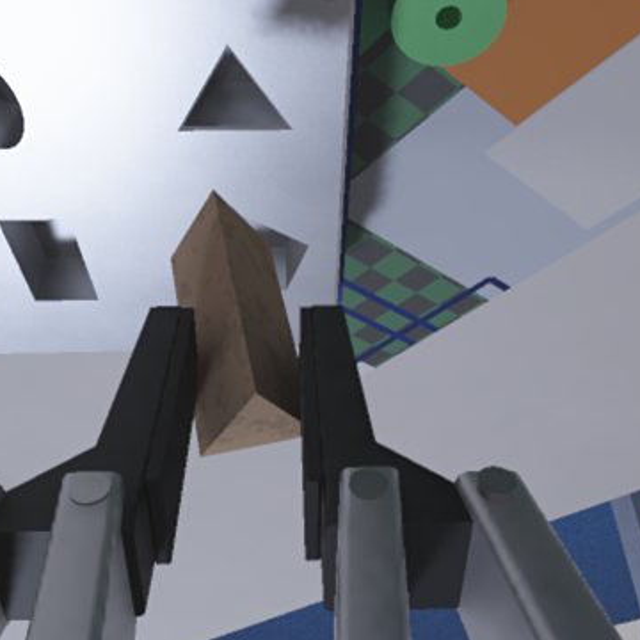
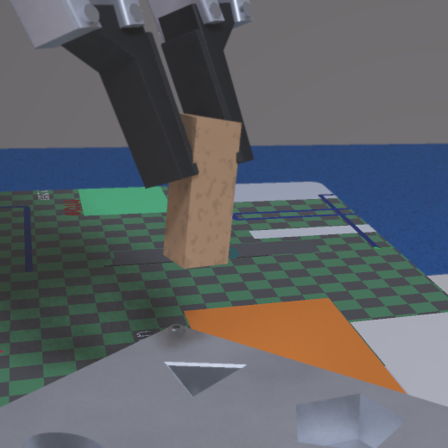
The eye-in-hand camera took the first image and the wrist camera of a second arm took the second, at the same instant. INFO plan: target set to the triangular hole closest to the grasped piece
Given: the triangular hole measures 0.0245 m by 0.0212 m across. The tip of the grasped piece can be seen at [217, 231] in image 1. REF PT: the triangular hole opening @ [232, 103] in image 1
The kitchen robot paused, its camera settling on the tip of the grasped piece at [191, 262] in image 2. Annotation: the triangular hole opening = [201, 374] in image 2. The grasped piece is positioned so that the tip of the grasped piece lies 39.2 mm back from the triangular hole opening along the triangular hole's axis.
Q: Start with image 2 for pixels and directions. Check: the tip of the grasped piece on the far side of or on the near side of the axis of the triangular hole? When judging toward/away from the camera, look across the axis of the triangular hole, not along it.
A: Near side

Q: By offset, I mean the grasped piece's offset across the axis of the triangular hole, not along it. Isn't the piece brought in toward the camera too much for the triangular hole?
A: Yes

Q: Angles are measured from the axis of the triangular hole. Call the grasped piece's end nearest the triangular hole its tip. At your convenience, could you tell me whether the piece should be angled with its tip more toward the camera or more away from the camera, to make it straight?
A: Away

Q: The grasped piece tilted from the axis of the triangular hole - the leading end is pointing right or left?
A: Left

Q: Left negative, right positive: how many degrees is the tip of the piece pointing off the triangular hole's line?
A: -7°

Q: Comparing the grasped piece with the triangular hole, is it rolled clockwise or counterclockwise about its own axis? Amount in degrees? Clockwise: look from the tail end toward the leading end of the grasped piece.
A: 1° clockwise
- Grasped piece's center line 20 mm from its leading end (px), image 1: [234, 312]
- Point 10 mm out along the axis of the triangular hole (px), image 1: [231, 133]
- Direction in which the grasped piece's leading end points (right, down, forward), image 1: [-0.23, -0.77, 0.60]
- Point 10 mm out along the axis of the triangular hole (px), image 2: [200, 346]
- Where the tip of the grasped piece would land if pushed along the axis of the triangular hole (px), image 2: [197, 375]
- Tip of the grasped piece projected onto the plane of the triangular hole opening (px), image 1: [226, 101]
